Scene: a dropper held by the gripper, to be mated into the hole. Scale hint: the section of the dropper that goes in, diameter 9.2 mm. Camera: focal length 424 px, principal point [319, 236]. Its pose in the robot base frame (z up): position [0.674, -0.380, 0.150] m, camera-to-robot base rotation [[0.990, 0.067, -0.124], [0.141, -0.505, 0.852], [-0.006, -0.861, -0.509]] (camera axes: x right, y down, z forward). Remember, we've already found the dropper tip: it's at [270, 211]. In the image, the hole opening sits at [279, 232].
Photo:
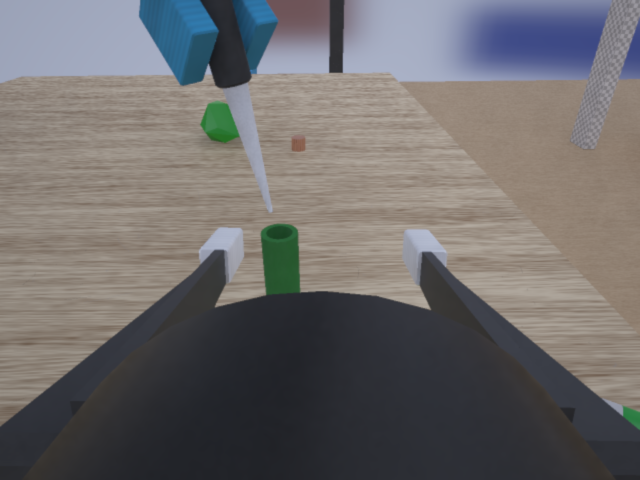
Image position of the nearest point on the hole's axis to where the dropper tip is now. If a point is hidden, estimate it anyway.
[278, 215]

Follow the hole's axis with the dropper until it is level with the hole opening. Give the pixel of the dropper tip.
[271, 228]

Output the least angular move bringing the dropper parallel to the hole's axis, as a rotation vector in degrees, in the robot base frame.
[-2, 10, 0]

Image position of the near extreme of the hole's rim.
[279, 239]

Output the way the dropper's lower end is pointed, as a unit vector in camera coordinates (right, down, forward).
[0.19, 0.84, 0.51]

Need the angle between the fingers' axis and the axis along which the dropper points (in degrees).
39

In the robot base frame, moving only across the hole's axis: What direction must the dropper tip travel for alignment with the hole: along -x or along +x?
+x

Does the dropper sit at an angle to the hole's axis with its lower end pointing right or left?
right

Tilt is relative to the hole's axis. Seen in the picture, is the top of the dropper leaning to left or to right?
left

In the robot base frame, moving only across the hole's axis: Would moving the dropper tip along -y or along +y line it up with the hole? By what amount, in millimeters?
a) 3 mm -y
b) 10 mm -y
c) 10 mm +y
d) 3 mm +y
a

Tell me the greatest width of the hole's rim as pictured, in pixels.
26

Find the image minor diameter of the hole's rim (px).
13

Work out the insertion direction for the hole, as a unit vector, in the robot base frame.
[0.00, 0.00, -1.00]

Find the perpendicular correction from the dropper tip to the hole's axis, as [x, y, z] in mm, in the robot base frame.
[3.9, -3.0, 0.0]

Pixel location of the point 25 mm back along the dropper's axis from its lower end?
[254, 154]

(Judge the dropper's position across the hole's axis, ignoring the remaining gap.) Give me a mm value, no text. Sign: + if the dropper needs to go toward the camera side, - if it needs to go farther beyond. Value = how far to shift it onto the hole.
4

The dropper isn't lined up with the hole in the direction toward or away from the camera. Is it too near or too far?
Too far

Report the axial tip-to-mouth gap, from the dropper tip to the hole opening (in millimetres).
8
